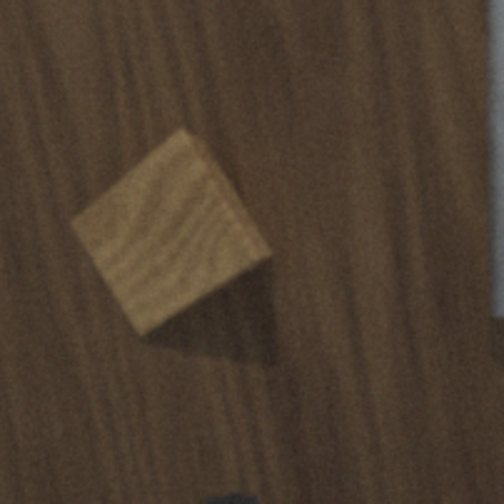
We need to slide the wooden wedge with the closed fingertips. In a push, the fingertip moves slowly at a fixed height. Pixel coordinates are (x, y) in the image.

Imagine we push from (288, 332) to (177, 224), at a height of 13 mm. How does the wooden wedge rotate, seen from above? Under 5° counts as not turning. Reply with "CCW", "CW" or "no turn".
no turn
